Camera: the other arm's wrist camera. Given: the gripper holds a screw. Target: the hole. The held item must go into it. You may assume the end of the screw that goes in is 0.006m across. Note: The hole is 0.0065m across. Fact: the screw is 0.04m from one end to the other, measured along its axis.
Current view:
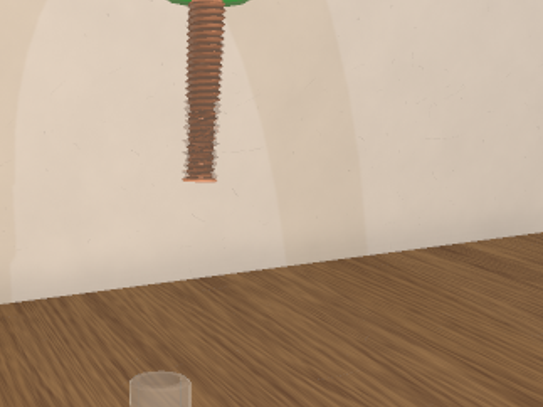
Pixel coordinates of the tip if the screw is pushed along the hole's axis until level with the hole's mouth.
(198, 349)
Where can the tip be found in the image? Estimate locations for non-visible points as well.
(199, 181)
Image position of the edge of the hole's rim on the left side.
(138, 379)
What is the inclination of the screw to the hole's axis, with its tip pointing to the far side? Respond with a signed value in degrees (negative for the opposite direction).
0.5
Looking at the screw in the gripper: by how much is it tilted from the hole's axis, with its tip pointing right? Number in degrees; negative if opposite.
-2.1
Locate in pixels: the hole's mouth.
(159, 379)
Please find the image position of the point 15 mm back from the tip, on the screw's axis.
(203, 81)
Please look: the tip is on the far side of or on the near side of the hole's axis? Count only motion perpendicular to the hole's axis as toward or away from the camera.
far side
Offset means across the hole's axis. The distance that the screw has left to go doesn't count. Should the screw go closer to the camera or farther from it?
Closer
